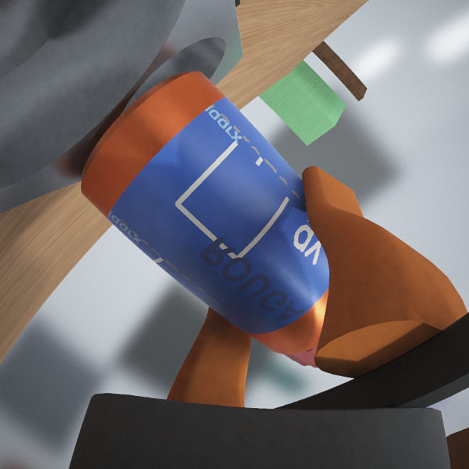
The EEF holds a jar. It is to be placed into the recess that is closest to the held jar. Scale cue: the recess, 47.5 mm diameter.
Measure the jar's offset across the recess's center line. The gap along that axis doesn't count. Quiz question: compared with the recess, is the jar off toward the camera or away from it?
Toward it
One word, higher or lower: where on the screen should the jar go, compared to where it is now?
higher
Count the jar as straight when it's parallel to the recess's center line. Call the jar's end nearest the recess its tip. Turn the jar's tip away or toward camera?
away
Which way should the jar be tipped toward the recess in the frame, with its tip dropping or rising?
dropping
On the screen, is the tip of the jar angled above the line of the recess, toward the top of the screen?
Yes
